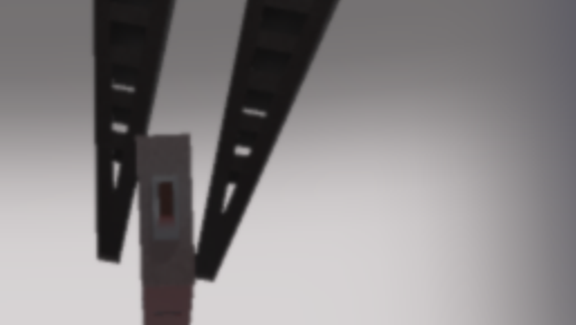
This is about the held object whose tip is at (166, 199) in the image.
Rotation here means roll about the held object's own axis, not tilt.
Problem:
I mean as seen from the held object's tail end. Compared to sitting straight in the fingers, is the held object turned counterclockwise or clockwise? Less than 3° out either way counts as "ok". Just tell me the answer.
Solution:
Clockwise

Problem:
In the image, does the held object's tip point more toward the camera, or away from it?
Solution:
Toward

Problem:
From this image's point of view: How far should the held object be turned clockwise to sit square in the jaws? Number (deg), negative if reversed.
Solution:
13.3

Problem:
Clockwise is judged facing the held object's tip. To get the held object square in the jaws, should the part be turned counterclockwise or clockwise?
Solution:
Clockwise

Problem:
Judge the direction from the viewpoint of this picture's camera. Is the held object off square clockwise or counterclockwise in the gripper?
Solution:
Counterclockwise
